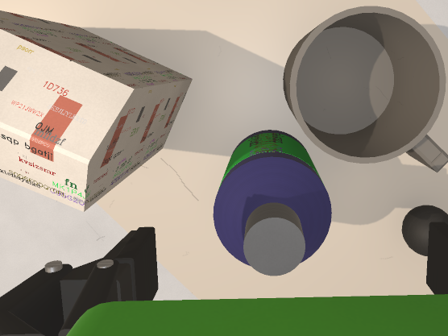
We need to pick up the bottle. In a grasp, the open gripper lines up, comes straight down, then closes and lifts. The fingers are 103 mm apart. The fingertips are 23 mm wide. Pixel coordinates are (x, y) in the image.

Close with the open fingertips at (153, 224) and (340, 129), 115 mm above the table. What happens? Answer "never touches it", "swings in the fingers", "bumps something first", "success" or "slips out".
never touches it
